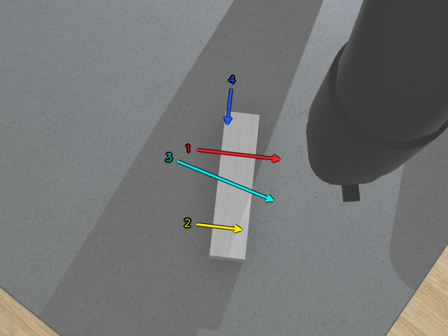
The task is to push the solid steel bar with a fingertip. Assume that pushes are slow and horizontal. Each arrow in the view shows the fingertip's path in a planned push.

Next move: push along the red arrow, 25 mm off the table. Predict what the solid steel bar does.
It slides, and turns clockwise by about 40° (seen from above).
